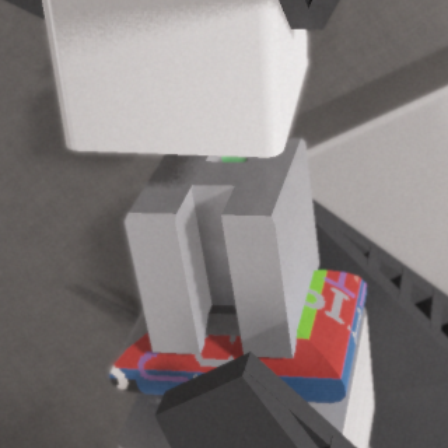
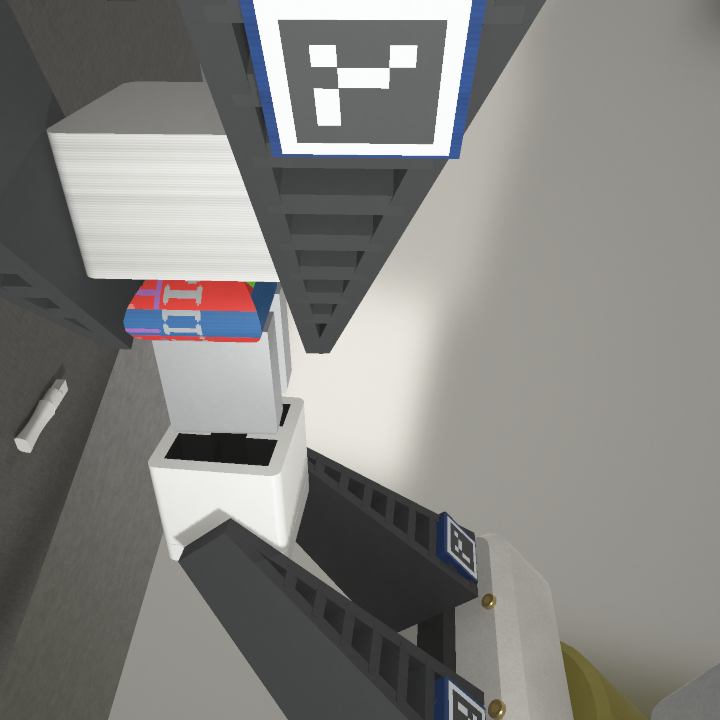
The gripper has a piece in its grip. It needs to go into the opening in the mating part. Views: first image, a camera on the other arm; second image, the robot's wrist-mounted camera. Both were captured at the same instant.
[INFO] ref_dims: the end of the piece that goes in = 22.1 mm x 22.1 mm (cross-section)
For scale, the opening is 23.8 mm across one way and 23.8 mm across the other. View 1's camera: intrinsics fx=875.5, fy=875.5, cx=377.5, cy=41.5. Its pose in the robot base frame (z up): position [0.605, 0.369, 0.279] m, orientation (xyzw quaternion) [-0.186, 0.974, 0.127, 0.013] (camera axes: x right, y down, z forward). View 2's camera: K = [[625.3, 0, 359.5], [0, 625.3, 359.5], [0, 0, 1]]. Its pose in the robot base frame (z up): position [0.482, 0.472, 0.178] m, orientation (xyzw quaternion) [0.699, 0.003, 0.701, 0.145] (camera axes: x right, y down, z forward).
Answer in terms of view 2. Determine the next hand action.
Tilt the piece's tail end 4° farther from the camera, pivoting on its leading end. Turn it 4° clockwise, as seen from its tail end. Shift the piece 2 mm left and 4 mm farther from the camera. Then guide it straight in.
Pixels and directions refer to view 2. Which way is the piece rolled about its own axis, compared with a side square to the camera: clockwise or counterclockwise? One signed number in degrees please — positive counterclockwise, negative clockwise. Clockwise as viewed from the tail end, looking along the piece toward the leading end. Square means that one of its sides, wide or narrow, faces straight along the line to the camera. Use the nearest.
-17
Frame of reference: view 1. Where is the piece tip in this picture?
(219, 173)
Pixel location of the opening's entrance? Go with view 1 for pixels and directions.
(197, 99)
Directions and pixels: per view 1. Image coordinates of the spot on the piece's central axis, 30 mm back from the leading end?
(244, 325)
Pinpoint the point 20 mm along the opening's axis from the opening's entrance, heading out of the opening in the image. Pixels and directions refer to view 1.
(207, 209)
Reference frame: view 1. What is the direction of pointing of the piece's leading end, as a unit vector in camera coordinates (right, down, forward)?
[-0.06, -0.91, -0.41]
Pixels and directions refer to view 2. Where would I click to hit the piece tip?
(236, 401)
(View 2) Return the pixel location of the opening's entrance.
(231, 429)
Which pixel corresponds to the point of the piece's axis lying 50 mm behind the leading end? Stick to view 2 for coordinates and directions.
(203, 181)
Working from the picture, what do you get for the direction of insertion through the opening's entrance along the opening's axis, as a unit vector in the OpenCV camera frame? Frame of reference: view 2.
[0.00, 0.86, 0.51]
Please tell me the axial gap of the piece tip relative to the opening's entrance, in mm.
11 mm
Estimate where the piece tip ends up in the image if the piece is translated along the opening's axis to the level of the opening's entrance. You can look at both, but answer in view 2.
(241, 439)
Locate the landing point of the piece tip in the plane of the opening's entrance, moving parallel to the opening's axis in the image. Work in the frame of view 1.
(214, 111)
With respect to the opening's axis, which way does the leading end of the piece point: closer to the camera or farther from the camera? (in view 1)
Farther
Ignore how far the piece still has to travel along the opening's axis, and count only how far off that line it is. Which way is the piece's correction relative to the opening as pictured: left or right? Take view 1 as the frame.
Left
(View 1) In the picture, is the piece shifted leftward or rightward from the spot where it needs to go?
It's shifted rightward.
